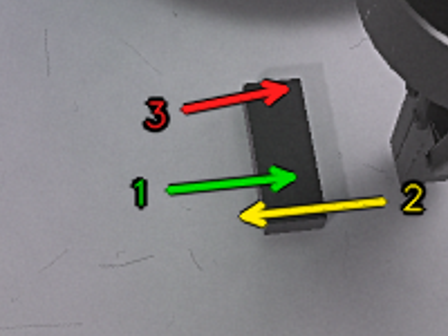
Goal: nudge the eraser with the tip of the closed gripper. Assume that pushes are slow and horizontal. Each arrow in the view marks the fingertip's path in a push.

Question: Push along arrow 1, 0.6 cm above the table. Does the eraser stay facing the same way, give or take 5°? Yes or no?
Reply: No
